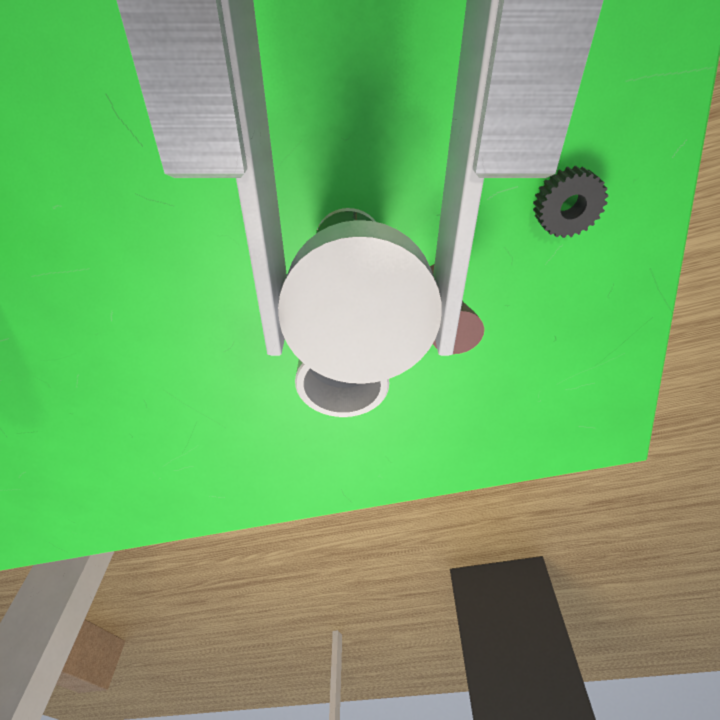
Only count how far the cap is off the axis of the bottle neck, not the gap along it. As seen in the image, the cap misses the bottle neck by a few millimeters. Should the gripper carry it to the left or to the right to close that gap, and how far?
To the left, 4.4 mm
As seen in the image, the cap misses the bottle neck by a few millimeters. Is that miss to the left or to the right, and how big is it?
To the right, 4.4 mm
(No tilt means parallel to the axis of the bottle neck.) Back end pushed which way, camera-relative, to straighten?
Away from the camera.
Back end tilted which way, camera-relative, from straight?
Toward the camera.
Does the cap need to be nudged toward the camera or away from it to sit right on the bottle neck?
Away from it
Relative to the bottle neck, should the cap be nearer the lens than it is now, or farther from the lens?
Farther
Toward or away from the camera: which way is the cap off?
Toward the camera
